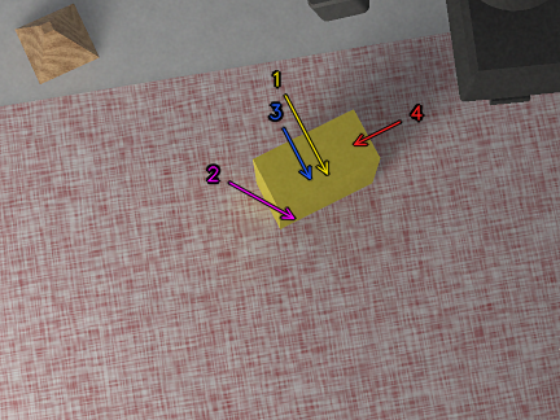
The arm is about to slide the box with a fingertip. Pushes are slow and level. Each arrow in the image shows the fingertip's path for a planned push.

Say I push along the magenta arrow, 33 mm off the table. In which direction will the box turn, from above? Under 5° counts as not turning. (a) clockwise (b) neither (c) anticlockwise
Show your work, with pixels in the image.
The push goes from (229, 182) to (293, 218).
In the image, it goes mostly right.
The center of mass is at (315, 171).
The push's line passes below the center of mass.
Pushing right, below the center of mass, turns it counterclockwise.
Answer: c
